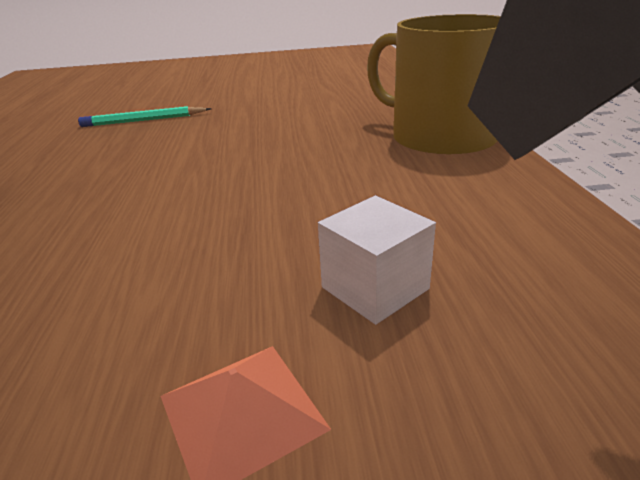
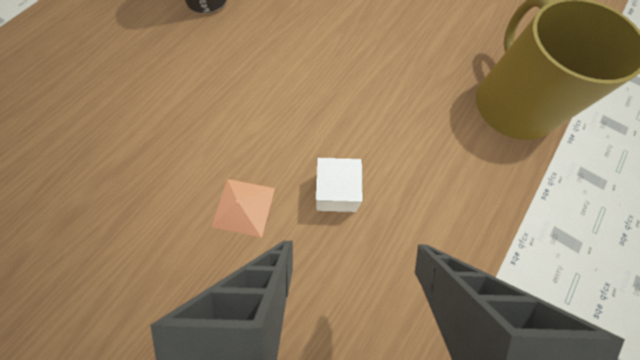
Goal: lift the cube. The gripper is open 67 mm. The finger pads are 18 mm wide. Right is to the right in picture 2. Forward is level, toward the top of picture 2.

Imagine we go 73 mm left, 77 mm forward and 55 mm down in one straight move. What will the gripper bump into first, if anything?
Nothing
